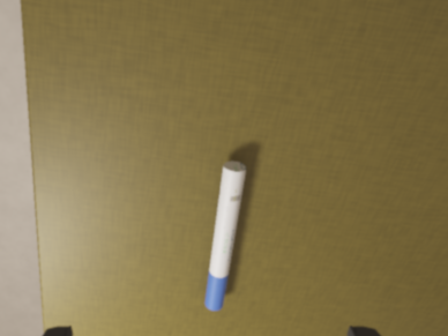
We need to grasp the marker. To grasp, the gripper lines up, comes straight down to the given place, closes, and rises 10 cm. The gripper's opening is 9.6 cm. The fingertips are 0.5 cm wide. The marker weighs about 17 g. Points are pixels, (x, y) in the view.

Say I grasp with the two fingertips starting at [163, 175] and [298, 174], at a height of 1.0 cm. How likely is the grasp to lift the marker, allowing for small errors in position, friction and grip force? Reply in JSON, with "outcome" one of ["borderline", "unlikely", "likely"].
{"outcome": "borderline"}
